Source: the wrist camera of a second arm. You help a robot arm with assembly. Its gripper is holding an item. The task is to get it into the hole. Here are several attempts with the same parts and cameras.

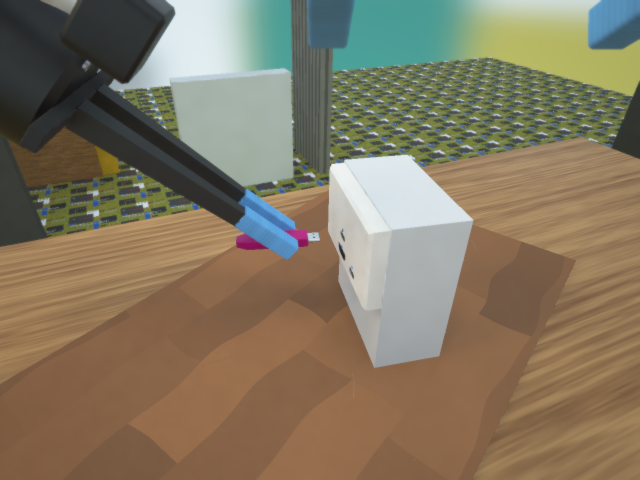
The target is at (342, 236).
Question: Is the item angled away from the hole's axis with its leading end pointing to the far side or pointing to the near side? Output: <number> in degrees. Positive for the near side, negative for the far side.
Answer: 4

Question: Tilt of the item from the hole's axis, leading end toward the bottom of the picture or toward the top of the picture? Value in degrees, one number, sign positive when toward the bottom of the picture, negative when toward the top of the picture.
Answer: 3
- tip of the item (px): (319, 237)
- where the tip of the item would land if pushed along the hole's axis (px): (342, 234)
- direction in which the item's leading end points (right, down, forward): [0.99, -0.06, 0.12]
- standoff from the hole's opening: 14.3 mm

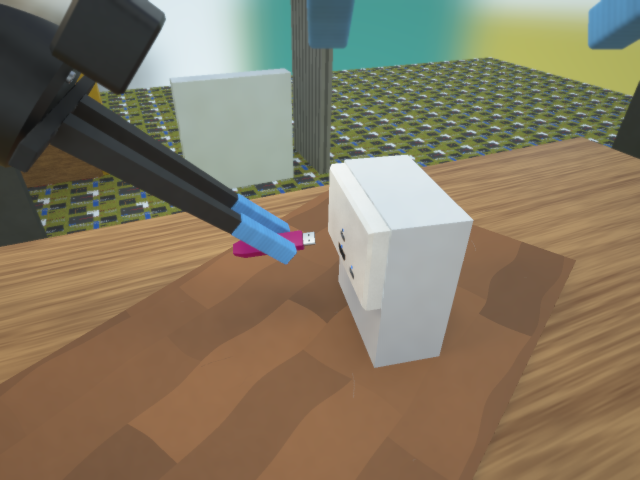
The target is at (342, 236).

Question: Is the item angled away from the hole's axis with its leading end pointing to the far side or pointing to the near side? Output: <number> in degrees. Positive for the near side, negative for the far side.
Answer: 16

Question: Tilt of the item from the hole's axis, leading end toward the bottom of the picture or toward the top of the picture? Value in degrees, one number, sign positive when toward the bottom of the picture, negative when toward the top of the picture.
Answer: -2
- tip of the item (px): (314, 238)
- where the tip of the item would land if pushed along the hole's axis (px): (344, 234)
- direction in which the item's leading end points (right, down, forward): [0.99, -0.14, -0.08]
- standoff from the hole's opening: 17.9 mm
